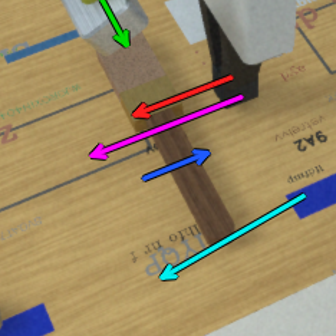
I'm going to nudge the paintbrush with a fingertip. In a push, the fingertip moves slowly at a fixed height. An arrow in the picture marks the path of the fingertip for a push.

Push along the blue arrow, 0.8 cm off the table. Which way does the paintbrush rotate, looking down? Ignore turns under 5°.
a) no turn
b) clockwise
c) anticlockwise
c
